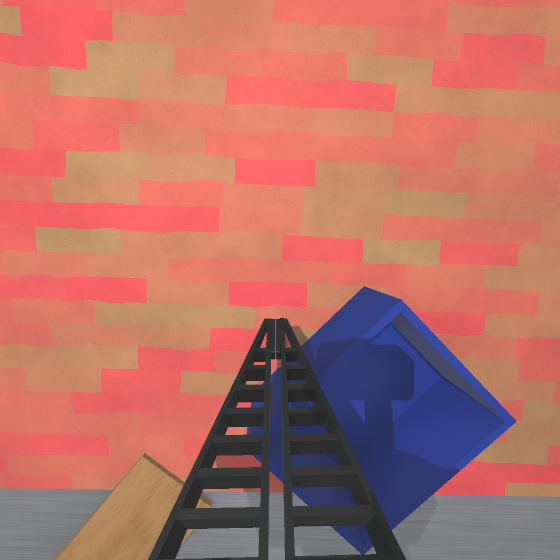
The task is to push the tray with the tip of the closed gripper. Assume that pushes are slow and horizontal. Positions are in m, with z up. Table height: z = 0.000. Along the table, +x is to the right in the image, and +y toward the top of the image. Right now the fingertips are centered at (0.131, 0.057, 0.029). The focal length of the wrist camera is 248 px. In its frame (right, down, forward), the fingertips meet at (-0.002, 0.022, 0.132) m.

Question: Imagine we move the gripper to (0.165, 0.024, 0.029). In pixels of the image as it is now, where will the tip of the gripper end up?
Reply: (336, 381)

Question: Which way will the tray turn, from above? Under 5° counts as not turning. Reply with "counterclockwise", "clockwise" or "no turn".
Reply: no turn
